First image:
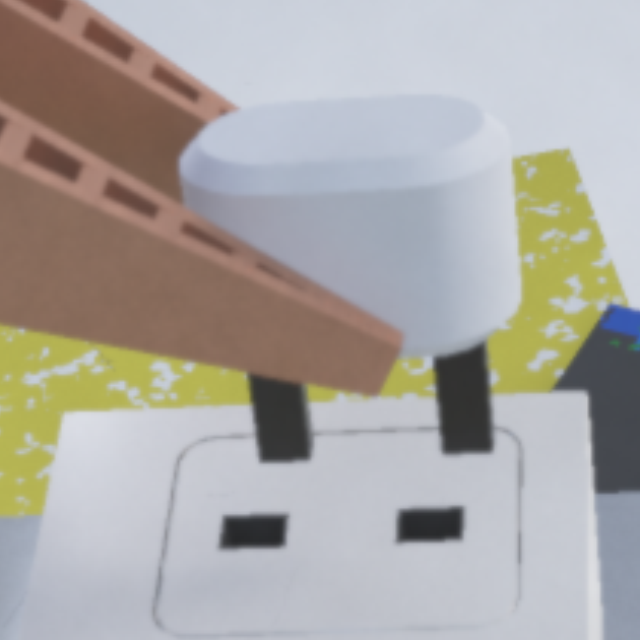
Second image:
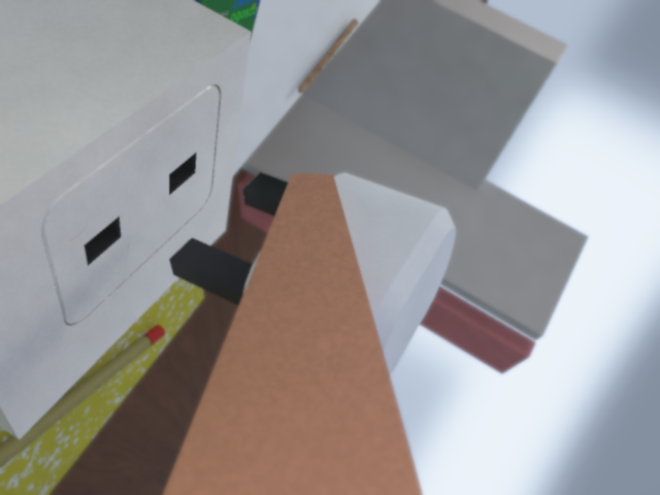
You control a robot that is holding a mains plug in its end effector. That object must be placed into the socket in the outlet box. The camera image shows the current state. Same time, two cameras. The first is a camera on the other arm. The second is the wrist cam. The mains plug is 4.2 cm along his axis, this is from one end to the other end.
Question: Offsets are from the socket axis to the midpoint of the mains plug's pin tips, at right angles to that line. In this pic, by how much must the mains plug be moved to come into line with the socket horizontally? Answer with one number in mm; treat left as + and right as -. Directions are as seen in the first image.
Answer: +5.7 mm
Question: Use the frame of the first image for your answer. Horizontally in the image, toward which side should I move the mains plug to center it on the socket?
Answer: The left.
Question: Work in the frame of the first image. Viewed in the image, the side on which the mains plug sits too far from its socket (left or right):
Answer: Right
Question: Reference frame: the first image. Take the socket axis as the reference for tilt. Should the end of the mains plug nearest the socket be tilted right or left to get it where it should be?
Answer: right
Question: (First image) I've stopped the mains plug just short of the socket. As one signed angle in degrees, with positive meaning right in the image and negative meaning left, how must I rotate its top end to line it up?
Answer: -2°
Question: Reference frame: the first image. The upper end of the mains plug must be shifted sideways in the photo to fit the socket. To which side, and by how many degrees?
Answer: Left, 2°
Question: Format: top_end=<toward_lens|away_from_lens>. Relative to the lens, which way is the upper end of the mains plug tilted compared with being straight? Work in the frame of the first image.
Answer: top_end=away_from_lens
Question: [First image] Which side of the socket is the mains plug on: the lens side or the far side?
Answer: the lens side
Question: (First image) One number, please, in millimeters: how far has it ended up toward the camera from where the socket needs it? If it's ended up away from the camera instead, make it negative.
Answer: +0.8 mm
